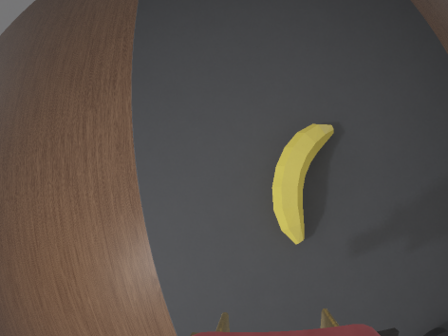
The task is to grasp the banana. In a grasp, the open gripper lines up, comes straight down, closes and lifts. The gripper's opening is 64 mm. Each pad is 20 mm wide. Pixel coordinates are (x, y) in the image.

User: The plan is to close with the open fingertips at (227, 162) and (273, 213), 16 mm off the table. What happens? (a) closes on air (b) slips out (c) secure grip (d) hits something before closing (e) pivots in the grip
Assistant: d
